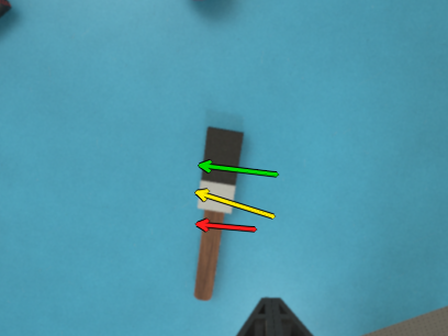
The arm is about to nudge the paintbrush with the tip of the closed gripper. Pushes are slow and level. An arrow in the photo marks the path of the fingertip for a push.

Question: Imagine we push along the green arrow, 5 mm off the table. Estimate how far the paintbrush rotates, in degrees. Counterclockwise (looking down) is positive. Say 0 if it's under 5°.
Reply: 24
